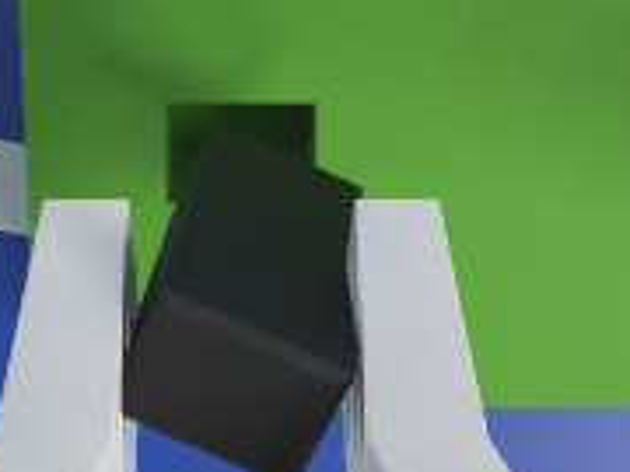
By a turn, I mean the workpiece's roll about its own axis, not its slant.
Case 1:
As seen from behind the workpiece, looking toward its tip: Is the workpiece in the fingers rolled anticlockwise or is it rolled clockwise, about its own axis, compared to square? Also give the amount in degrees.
clockwise, 24°

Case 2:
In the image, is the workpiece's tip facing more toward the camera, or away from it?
away
